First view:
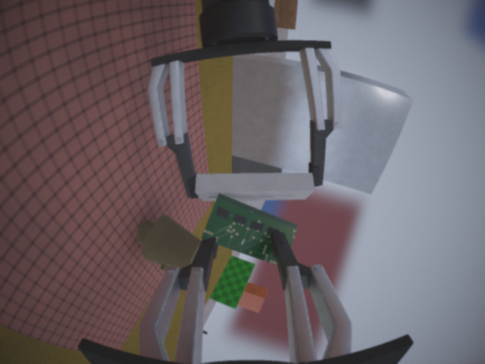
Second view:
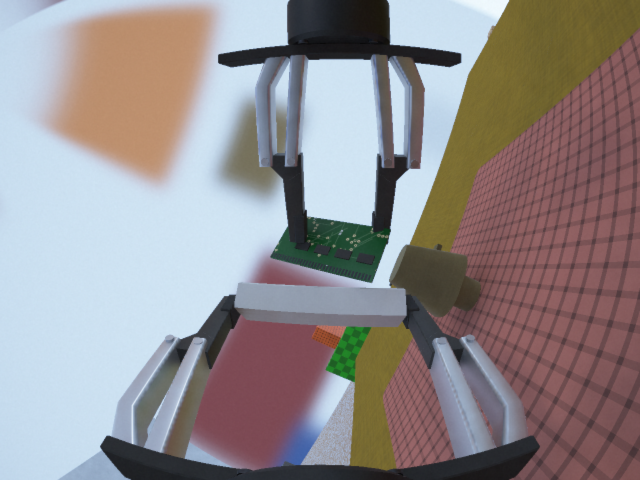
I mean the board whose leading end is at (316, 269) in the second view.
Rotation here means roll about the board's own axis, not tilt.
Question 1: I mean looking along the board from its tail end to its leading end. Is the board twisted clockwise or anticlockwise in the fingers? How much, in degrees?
Clockwise, 15.6 degrees
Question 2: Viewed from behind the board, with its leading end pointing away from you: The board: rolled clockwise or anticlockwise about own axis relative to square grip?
Clockwise
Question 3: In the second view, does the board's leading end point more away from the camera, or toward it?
Toward
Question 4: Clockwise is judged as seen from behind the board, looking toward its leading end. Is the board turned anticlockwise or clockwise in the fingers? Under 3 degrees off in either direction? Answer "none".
Clockwise
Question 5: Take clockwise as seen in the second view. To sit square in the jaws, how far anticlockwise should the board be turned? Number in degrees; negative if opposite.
-15.6
